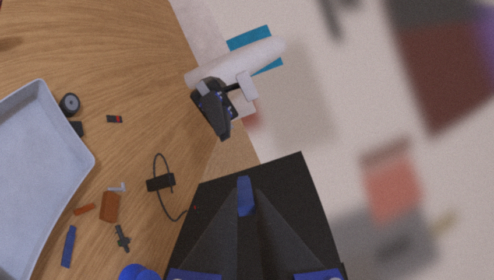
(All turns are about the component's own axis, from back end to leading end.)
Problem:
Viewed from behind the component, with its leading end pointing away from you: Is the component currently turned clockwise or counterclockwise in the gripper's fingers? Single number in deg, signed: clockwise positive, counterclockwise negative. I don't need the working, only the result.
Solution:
-13
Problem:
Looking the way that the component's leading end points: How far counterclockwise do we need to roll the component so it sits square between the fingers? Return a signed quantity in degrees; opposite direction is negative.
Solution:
-13
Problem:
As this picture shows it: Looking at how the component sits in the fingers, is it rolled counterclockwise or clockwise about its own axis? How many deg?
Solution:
counterclockwise, 13°
